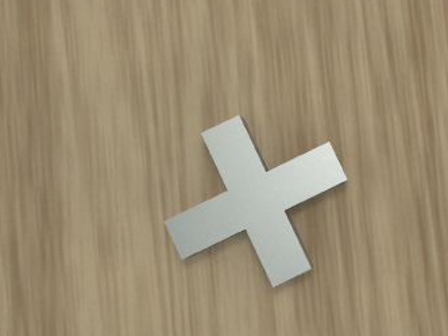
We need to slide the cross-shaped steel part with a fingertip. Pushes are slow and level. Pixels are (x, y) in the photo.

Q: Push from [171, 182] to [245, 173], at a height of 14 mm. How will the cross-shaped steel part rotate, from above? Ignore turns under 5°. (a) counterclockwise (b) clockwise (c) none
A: b
